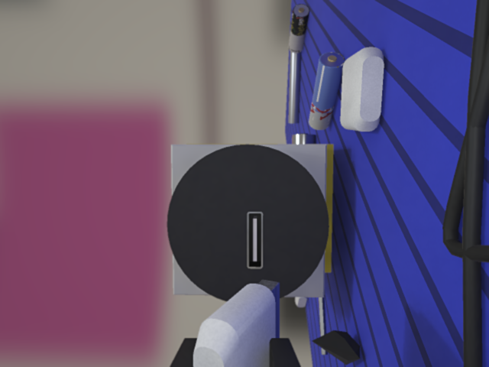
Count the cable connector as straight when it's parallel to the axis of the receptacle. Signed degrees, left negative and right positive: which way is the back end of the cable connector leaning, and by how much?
-24°

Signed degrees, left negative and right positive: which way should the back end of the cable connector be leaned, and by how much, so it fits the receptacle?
+24°

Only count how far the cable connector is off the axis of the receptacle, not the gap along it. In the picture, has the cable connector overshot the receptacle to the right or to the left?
It has overshot to the right.

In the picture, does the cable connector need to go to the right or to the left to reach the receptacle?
It needs to go to the left.

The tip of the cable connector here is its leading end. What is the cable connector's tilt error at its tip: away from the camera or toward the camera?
The tip is off by 3° toward the camera.

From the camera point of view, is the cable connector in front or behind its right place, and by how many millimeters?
Behind, 13 mm

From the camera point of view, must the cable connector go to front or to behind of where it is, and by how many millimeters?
To front, 13 mm

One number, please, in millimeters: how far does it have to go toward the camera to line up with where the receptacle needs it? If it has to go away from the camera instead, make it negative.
+13 mm
